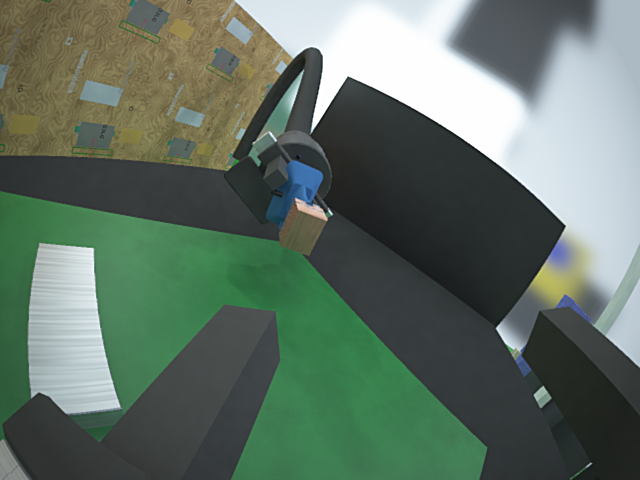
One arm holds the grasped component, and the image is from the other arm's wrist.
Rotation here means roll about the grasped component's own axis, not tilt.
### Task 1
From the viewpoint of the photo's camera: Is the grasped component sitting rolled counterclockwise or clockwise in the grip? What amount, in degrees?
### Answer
29 degrees counterclockwise

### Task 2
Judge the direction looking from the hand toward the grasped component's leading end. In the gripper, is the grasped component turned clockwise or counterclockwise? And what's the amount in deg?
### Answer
29 degrees clockwise

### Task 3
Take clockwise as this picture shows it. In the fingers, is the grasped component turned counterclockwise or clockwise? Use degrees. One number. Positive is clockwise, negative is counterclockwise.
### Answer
-29
